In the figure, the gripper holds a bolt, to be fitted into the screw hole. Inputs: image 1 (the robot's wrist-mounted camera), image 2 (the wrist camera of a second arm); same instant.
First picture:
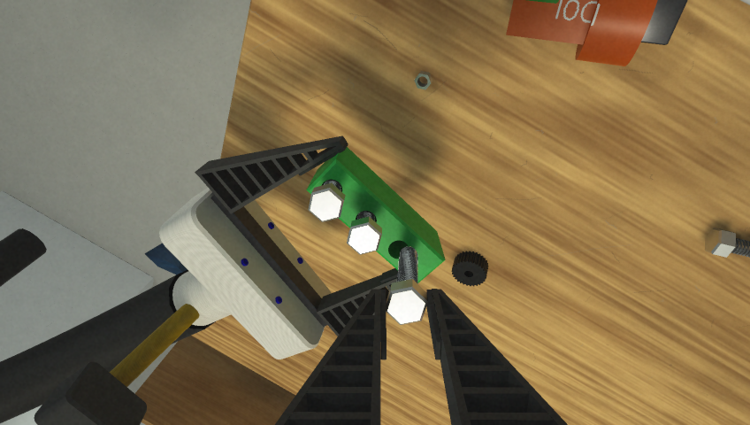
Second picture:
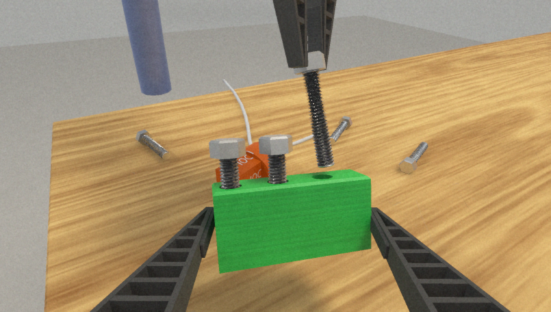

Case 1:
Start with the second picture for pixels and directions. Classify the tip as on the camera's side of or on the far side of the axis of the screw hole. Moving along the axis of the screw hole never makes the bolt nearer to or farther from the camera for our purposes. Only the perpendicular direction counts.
far side

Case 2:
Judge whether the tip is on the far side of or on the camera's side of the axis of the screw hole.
far side

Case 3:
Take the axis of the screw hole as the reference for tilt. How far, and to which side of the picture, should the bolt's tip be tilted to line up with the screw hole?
8° to the left
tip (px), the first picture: (408,254)
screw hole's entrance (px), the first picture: (398,249)
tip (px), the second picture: (326,165)
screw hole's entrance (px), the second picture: (322,176)
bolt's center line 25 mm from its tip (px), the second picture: (318,121)
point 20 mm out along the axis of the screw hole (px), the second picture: (321,140)
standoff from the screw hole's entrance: 5.3 mm
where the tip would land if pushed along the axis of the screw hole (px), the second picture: (326,174)
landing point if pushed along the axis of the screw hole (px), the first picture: (408,250)

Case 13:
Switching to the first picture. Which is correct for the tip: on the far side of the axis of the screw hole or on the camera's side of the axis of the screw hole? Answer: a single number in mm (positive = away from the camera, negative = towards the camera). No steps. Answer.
0.7

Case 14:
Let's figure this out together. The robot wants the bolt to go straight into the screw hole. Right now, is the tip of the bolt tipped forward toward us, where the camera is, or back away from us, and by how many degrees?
Back away from us, 7 degrees.

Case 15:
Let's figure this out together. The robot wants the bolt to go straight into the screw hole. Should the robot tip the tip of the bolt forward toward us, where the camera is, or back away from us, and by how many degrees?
Forward toward us, 7 degrees.
